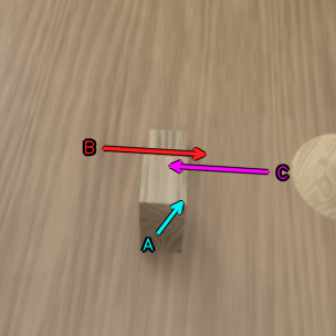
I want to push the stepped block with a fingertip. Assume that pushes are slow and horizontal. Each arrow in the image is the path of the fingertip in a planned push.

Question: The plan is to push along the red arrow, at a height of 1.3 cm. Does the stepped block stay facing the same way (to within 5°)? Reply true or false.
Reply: false
